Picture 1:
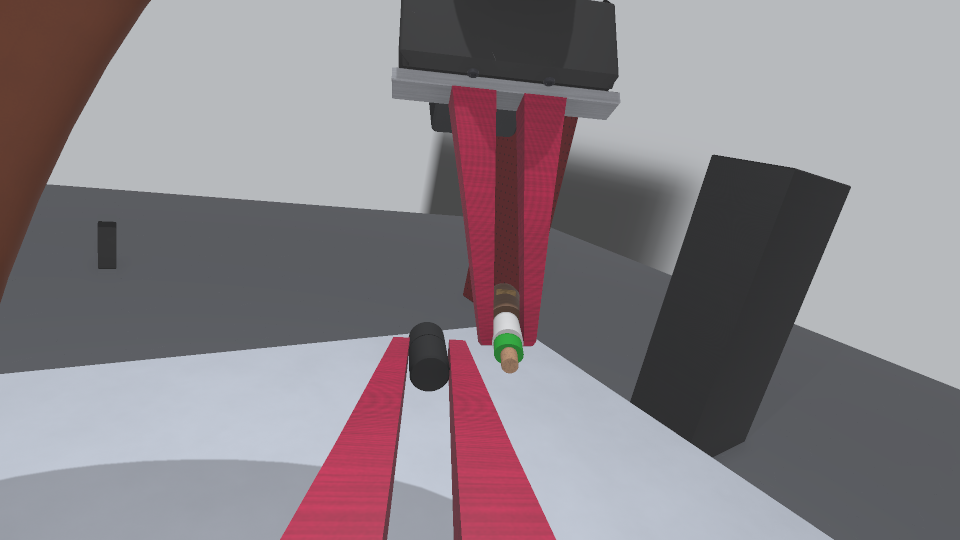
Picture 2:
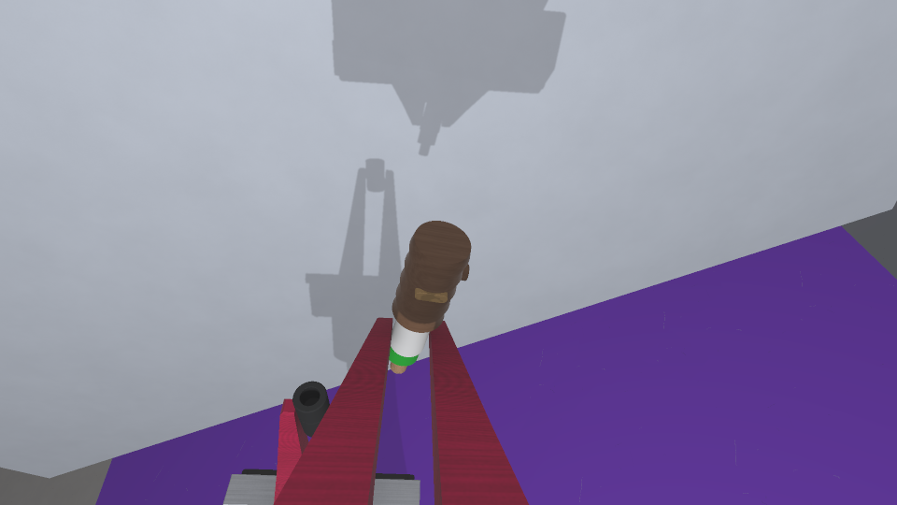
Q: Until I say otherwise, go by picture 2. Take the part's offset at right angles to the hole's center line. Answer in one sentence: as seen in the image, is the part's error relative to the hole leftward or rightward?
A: Its error is rightward.
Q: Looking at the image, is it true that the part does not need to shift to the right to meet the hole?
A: Yes
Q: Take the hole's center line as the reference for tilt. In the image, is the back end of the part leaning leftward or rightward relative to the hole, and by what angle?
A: Rightward, 9°
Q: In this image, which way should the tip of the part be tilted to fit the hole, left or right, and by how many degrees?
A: Right, 9 degrees
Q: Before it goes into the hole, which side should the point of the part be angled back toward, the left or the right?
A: It should be angled back toward the right.
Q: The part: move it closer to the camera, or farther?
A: Closer
